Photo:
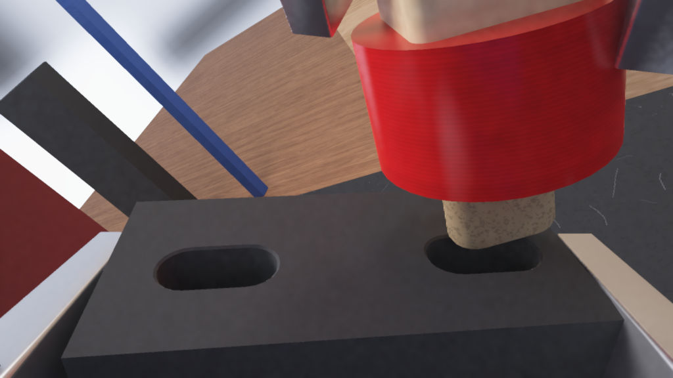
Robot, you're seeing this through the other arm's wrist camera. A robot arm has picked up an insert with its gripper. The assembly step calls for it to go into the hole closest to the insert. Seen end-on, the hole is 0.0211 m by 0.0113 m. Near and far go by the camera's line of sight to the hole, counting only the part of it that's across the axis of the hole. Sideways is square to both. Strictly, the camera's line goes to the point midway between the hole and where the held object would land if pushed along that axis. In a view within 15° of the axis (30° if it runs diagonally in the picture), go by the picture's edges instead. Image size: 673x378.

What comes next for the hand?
Swing the insert's rear end 13.3° right and 5.5° to the far side, pivoting on its tip. Shift the insert 2.3 mm left and 6.1 mm to the near side. Then push it straight in.
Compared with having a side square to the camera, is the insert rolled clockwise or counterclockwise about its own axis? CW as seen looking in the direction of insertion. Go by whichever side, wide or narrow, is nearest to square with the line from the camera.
Counterclockwise
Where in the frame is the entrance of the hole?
(482, 251)
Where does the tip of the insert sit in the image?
(500, 226)
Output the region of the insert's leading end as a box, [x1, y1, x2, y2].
[451, 204, 552, 248]
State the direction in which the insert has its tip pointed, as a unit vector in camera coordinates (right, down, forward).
[0.24, 0.84, 0.48]
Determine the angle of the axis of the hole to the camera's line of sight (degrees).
55.3°
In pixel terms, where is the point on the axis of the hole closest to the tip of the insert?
(484, 240)
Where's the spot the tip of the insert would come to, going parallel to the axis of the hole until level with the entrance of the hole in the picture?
(498, 236)
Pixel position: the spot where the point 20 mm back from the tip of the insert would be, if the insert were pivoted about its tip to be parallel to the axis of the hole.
(520, 129)
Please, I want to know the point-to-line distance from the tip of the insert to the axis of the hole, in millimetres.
6.5 mm
